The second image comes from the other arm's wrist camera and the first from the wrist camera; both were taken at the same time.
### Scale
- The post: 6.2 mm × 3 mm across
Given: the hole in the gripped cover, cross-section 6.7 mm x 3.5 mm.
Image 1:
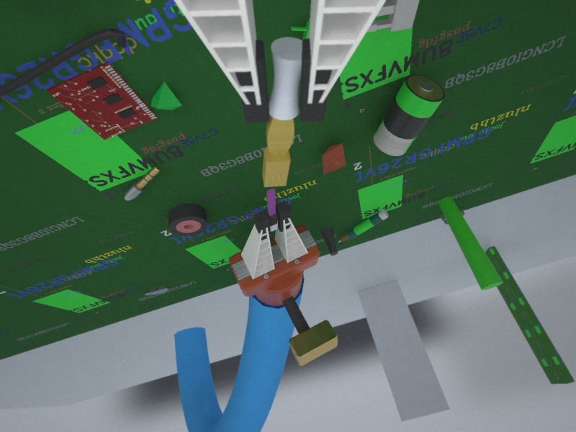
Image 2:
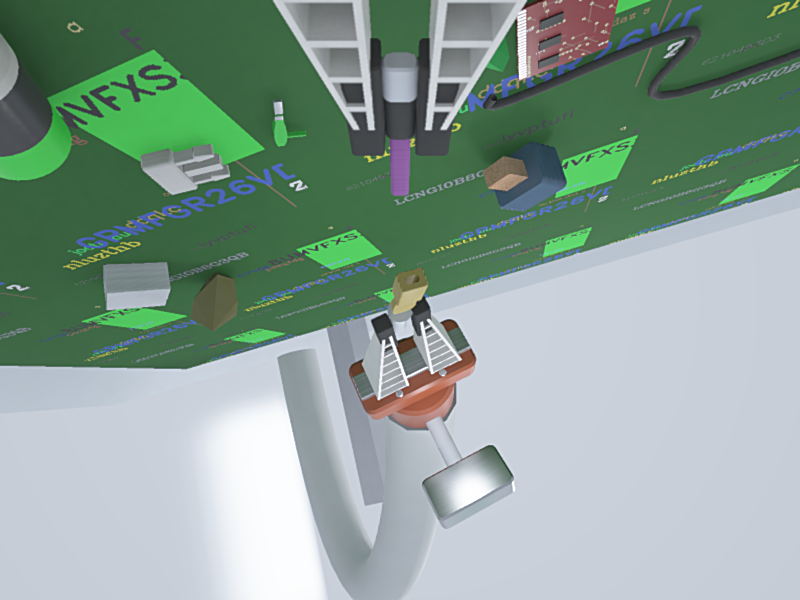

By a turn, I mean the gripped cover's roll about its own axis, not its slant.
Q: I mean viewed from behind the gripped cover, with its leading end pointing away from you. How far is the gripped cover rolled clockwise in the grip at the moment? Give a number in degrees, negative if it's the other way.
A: -8

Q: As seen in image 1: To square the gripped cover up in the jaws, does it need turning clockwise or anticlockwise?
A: clockwise

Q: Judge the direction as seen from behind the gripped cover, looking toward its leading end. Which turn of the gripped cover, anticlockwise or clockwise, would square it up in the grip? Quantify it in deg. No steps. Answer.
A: 8 degrees clockwise

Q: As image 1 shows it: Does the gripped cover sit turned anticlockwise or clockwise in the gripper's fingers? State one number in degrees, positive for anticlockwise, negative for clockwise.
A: 8

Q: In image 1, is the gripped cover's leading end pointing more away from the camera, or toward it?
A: away
